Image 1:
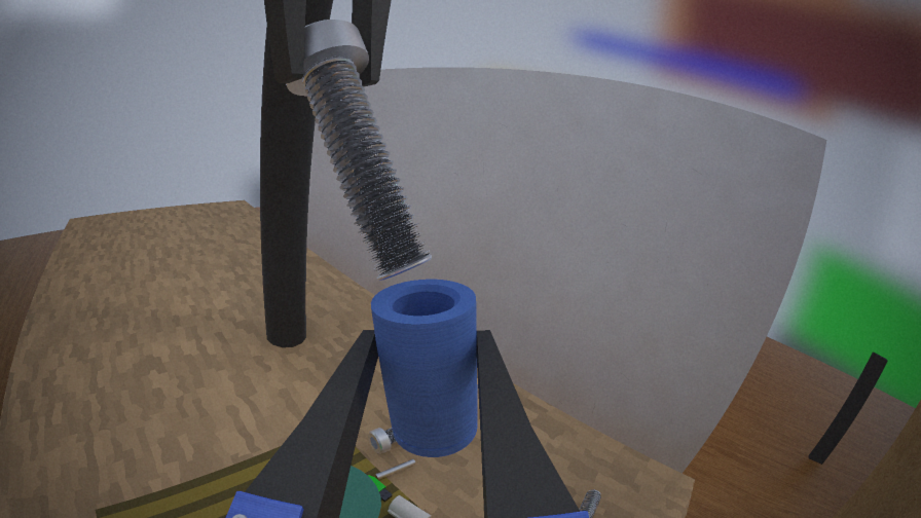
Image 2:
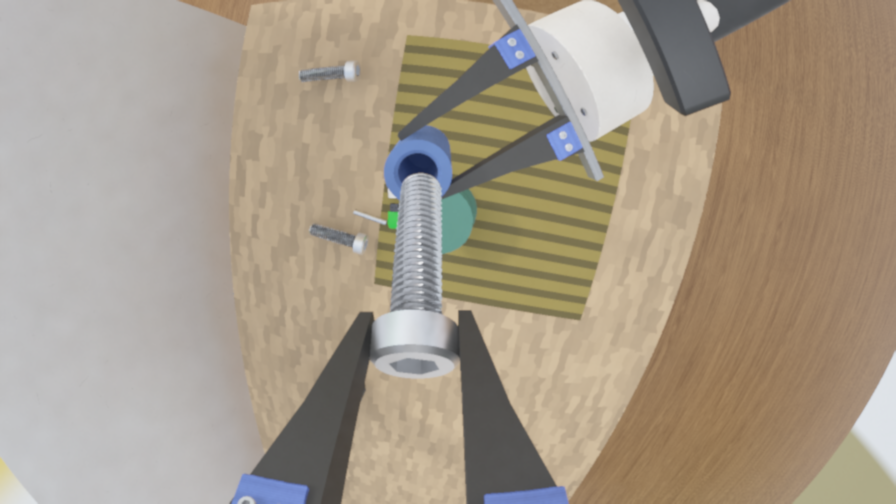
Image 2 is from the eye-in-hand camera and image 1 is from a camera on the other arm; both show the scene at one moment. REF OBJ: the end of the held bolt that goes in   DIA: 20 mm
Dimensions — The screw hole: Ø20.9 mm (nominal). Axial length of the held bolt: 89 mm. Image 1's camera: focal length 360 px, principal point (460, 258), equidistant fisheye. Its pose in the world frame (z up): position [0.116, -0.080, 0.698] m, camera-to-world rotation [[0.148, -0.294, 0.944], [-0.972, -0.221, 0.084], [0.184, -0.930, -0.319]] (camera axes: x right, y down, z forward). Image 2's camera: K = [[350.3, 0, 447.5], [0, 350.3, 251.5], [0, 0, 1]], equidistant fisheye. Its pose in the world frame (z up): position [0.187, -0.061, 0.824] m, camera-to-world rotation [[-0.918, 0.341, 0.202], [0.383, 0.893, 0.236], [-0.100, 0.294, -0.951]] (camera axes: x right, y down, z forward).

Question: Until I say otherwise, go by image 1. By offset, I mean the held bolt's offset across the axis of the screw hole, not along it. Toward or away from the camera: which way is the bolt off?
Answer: Away from the camera
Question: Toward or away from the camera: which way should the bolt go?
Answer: Toward the camera
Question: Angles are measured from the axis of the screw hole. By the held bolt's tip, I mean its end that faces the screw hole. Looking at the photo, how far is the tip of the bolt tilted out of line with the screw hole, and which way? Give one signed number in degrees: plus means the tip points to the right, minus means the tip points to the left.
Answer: 19°
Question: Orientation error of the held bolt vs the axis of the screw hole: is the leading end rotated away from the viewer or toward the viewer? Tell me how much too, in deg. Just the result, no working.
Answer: Toward, 16 deg
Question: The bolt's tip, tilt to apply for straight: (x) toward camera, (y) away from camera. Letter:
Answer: y
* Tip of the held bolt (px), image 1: (405, 269)
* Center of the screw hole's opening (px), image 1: (423, 298)
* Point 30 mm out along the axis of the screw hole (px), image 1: (417, 209)
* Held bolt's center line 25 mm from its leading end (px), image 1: (376, 199)
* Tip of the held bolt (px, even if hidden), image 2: (421, 187)
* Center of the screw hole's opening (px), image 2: (417, 173)
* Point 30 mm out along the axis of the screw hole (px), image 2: (412, 191)
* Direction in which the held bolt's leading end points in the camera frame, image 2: [-0.02, -0.79, 0.62]
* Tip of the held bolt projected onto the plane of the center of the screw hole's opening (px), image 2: (422, 181)
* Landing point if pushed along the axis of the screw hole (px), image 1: (408, 298)
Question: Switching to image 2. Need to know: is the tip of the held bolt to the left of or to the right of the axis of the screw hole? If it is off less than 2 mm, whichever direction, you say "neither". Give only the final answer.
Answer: Right
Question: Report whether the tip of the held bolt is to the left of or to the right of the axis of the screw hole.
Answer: Right
